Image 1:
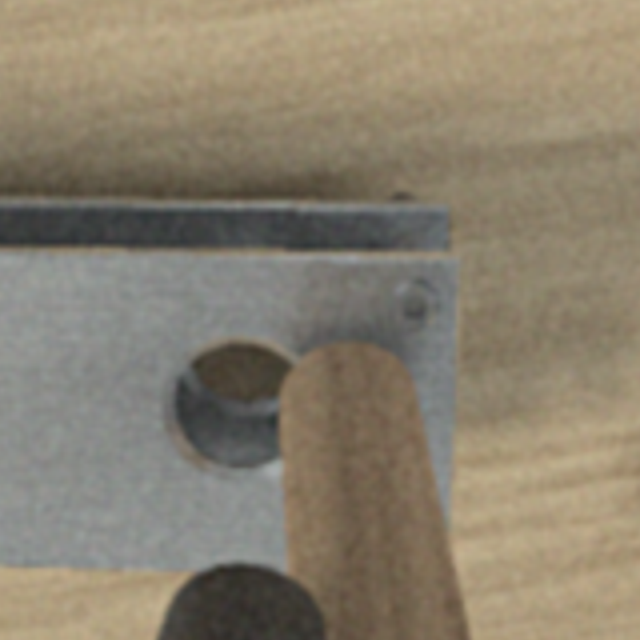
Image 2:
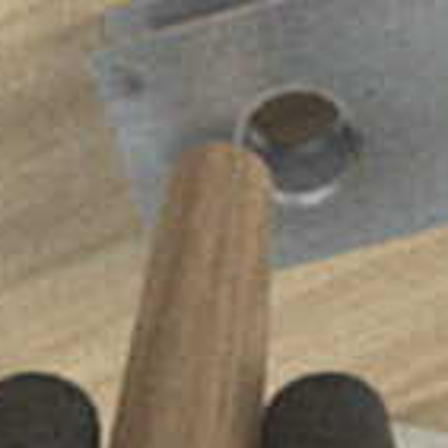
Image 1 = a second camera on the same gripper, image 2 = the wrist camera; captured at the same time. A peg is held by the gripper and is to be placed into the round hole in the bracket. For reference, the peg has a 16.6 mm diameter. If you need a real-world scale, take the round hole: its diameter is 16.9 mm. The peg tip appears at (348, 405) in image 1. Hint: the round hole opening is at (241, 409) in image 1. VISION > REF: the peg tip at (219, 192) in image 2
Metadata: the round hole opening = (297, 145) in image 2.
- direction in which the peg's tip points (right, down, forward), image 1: [-0.08, -0.30, 0.95]
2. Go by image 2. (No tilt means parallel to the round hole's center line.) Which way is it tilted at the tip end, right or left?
right
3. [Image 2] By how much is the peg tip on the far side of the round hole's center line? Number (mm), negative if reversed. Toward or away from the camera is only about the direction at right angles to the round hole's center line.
5
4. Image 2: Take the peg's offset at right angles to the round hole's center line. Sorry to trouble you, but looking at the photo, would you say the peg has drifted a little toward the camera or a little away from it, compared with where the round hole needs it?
away
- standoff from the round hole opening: 4 mm
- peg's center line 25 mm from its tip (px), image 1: (361, 499)
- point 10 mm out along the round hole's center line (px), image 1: (237, 444)
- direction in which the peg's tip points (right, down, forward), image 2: [0.08, -0.32, 0.95]
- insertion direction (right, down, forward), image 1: [-0.04, -0.30, 0.95]
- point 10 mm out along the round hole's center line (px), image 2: (300, 171)
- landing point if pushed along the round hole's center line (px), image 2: (219, 182)
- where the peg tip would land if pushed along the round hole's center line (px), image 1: (348, 393)
